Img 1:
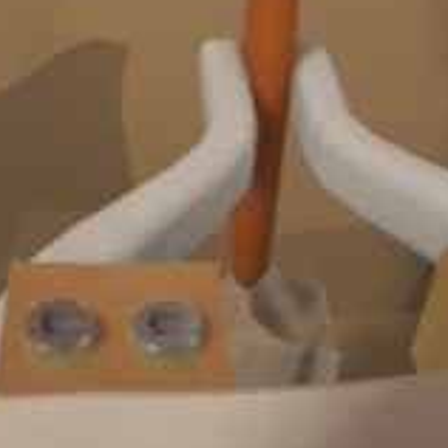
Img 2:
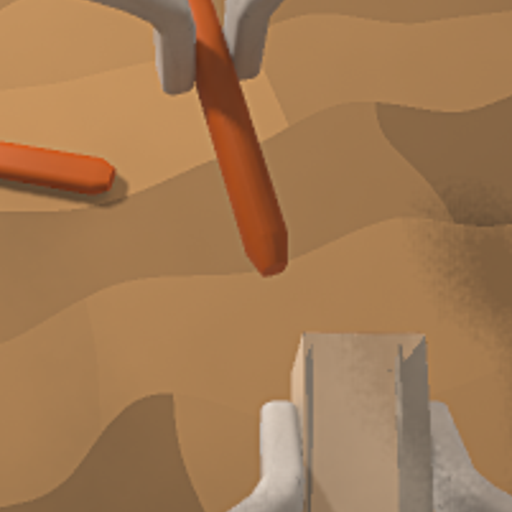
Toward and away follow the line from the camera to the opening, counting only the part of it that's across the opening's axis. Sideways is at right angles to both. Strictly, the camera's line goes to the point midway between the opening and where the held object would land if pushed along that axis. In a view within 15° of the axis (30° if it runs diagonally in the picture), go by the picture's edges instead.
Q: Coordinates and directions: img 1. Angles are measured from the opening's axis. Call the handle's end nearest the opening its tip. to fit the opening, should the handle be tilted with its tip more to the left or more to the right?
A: left

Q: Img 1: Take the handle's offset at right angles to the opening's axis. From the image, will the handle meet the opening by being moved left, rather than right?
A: No

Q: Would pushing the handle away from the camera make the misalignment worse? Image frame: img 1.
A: No

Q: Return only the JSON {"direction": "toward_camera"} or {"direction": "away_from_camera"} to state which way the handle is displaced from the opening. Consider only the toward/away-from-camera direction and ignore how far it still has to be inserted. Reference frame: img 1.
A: {"direction": "toward_camera"}

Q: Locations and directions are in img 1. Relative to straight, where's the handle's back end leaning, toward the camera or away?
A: It's leaning toward the camera.
